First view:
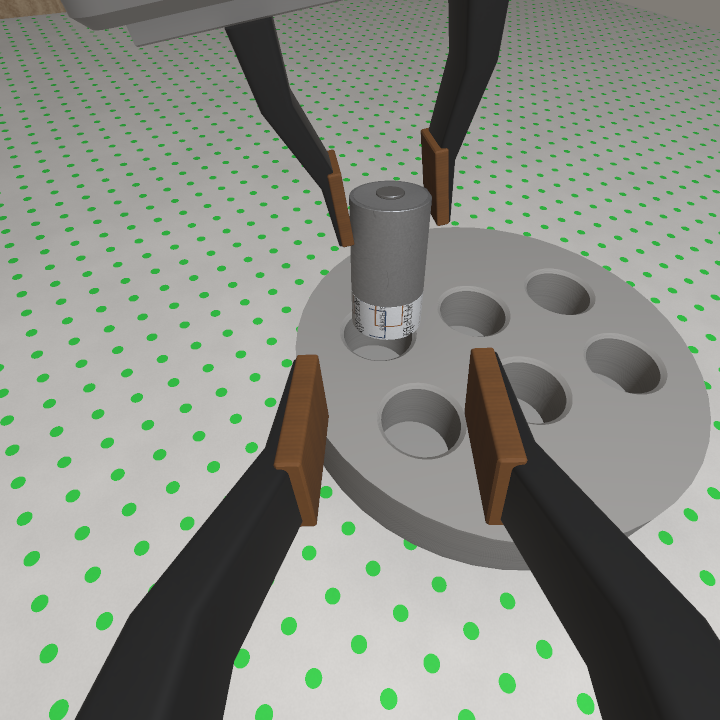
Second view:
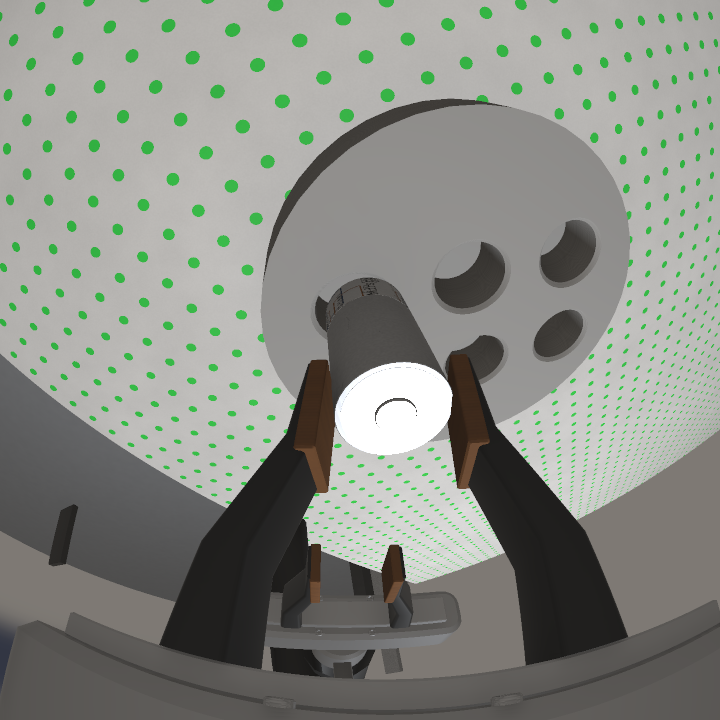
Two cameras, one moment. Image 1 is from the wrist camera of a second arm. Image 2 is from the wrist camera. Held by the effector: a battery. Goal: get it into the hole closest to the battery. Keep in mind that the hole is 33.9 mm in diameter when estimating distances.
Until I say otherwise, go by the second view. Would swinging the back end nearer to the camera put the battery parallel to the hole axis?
No
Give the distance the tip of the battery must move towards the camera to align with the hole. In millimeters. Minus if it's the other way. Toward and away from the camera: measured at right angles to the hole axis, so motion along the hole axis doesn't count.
-1.1
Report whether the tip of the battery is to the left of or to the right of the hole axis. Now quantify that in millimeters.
4.0 mm right
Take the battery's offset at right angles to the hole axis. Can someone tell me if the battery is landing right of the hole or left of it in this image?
It's landing right of it.
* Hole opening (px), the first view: (378, 331)
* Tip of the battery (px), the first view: (386, 319)
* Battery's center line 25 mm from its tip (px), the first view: (387, 273)
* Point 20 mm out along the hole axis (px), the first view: (381, 301)
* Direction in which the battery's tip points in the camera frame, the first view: [0.01, 0.77, 0.64]
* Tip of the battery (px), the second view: (366, 315)
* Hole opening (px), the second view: (355, 311)
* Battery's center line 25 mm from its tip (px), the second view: (375, 346)
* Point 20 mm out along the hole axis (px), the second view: (362, 341)
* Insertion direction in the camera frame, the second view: [-0.15, -0.67, 0.73]
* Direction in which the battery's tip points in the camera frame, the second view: [-0.11, -0.53, 0.84]
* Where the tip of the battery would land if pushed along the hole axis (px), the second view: (363, 306)
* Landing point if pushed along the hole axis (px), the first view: (385, 328)
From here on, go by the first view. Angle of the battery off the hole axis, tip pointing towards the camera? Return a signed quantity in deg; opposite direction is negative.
9
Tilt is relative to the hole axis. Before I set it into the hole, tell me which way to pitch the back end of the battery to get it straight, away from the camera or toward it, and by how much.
Toward the camera by 9°
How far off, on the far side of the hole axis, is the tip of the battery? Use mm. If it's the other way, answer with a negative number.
2.6
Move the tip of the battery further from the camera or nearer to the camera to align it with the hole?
Nearer
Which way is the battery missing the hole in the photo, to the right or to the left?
It's missing it to the right.
